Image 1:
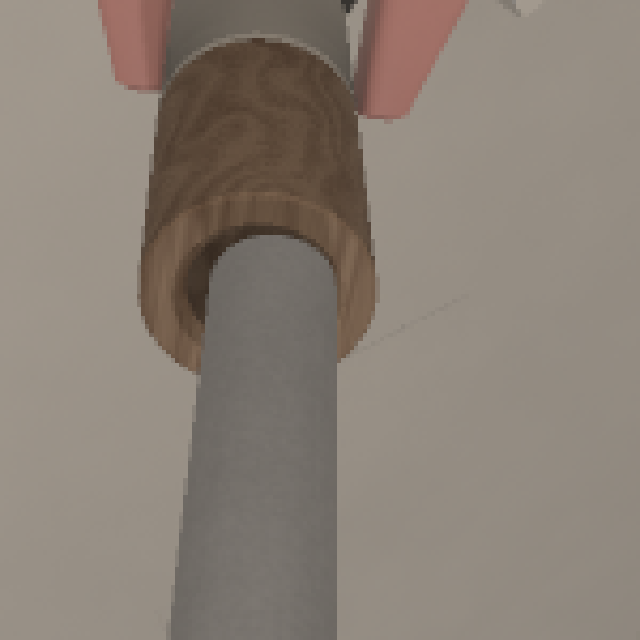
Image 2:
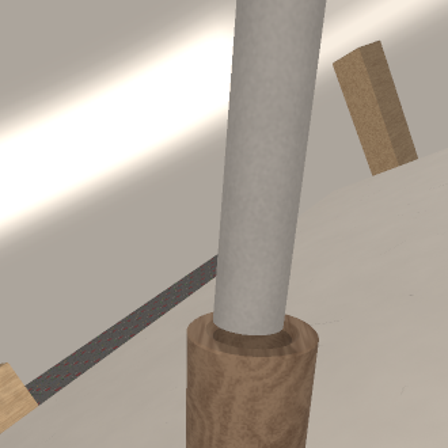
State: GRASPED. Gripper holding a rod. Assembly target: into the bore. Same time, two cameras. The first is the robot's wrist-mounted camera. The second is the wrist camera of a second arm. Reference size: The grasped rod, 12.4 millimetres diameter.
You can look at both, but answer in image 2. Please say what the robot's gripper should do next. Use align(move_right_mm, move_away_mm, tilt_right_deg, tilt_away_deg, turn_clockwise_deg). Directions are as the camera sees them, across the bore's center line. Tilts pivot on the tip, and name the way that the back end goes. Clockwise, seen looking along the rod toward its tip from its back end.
align(0.9, 3.2, -2, -2, 0)

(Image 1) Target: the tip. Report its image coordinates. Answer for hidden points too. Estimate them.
(272, 286)

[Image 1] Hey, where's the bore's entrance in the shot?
(257, 296)

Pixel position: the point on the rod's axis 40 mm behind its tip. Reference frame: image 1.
(254, 600)

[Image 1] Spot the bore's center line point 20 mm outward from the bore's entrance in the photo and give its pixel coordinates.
(257, 426)

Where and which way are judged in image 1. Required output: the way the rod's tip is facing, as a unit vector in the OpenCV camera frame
[0.05, -0.56, 0.83]

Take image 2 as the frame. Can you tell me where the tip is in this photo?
(248, 322)

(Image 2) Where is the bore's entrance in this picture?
(252, 329)

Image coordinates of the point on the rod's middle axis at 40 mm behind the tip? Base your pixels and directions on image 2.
(274, 62)

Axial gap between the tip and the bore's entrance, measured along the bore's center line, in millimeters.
3 mm

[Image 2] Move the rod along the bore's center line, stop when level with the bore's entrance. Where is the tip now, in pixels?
(247, 336)

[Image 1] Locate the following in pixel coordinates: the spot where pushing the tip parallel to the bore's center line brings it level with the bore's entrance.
(272, 271)
